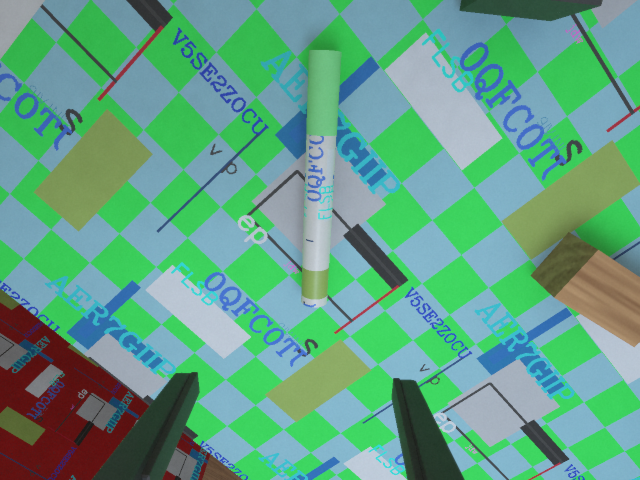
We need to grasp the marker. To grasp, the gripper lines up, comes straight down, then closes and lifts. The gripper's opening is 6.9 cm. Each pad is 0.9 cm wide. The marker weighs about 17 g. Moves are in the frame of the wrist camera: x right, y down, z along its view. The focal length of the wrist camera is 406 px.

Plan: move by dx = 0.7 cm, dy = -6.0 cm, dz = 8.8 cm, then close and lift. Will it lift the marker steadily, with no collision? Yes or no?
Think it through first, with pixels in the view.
Open fingertips: [256, 223] and [376, 226]
Their height above the table: 0.8 cm
Way in: clear.
The fingers overlap it by 0.8 cm from their tips.
Width at the pads: 1.5 cm
Once gripped, the pads press on it about 5° from head-on.
Weight: about 17 g
Center of mass: [319, 189], 2.1 cm horizontally from the middle of where it's gripped
The pads can hold that.
Answer: Yes
